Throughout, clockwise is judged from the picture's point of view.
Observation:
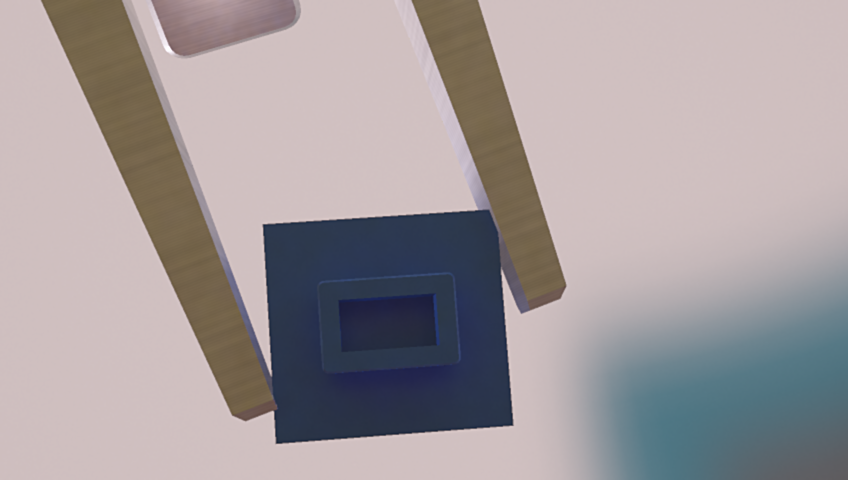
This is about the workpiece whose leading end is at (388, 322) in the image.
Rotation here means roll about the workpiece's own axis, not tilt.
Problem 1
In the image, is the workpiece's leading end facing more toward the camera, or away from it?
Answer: Toward
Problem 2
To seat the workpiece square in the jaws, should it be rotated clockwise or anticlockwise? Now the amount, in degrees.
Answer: 17.0° anticlockwise
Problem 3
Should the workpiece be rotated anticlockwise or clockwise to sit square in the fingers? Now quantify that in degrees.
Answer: 17.0° anticlockwise
